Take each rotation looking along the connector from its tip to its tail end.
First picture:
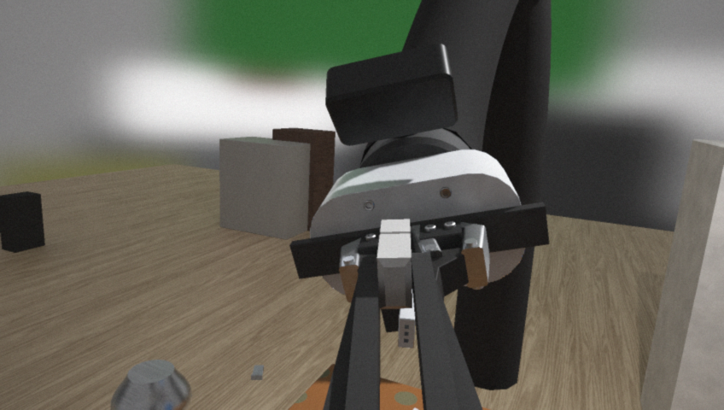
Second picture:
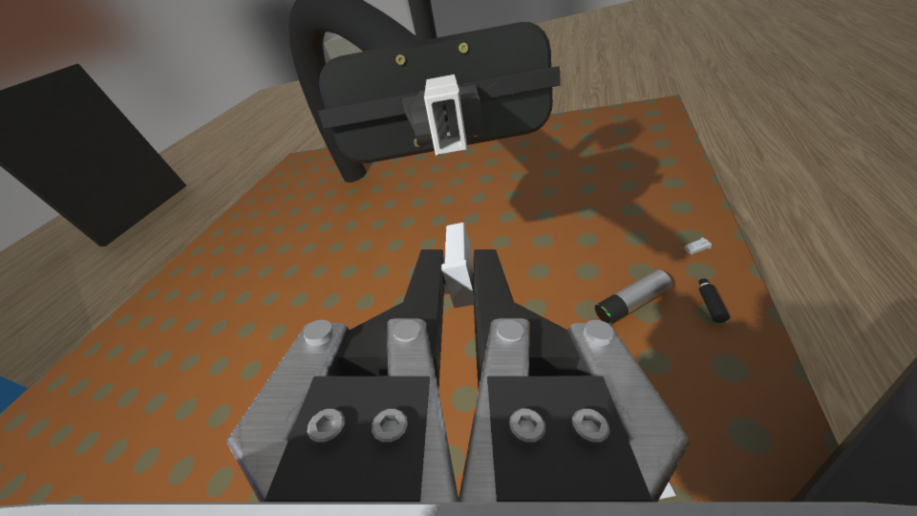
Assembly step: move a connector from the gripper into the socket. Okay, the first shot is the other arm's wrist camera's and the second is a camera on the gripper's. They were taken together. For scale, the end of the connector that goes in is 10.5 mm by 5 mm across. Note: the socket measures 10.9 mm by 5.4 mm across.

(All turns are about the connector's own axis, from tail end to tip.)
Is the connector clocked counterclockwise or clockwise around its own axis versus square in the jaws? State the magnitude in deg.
13° clockwise
